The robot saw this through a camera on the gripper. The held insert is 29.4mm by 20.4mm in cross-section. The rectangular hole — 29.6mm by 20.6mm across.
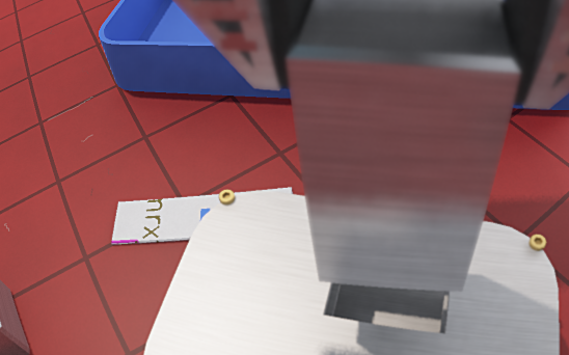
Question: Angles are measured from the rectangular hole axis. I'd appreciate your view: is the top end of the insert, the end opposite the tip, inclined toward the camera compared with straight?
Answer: No

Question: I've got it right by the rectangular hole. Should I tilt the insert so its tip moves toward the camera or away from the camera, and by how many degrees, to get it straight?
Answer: Tip away from the camera, 2°

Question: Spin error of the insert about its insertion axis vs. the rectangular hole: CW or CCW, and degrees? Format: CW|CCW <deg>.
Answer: CCW 5

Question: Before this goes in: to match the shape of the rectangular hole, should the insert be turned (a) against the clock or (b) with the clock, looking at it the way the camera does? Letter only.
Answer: b

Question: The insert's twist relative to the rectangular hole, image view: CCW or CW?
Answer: CCW
